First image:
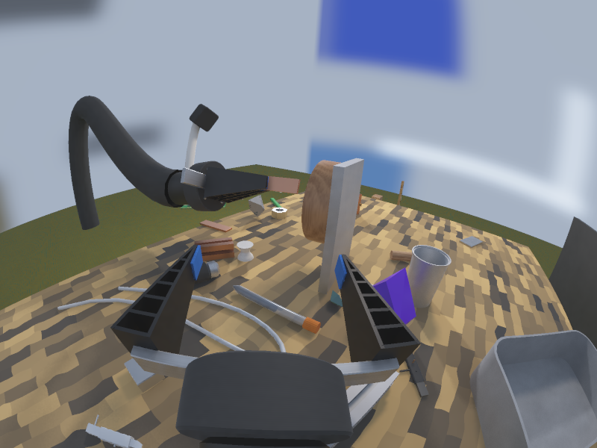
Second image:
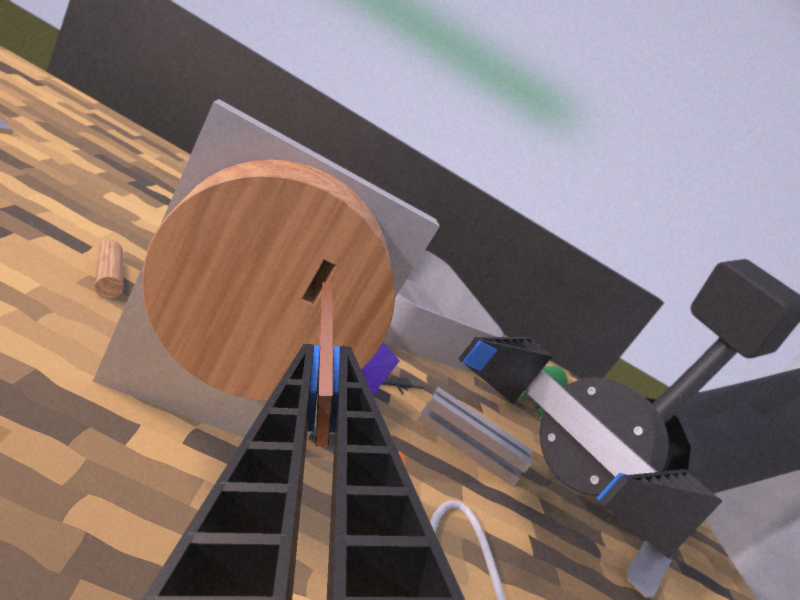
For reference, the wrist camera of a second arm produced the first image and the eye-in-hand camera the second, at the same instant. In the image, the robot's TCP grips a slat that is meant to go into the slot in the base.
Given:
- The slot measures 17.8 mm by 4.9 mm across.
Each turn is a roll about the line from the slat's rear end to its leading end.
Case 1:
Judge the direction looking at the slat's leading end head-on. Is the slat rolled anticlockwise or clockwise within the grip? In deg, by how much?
0°
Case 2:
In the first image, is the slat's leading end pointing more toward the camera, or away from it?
Toward
